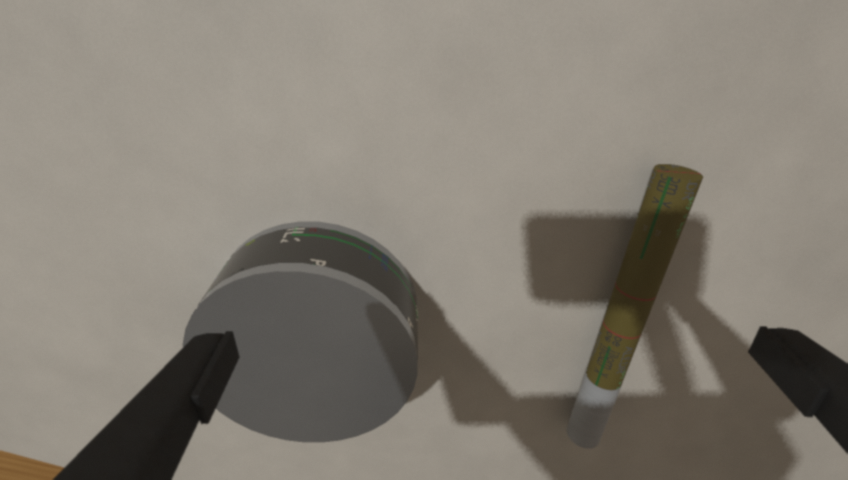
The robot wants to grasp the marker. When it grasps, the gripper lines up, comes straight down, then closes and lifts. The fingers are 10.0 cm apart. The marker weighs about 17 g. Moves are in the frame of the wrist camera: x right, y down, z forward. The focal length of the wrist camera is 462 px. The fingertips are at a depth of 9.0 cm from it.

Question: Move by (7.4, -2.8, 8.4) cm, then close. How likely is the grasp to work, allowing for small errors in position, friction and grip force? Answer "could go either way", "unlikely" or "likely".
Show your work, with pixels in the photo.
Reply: Open fingertips: (525, 219) and (789, 218)
Their height above the table: 0.6 cm
Way in: clear.
The fingers overlap it by 1.0 cm from their tips.
Width at the pads: 1.6 cm
Once gripped, the pads press on it head-on.
Weight: about 17 g
Center of mass: (622, 326), 5.1 cm horizontally from the middle of where it's gripped
The pads can hold that.
Answer: likely

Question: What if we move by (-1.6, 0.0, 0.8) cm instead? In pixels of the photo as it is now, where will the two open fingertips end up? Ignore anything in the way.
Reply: (175, 335) and (651, 331)

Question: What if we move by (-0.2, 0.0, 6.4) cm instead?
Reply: (308, 300) and (610, 297)
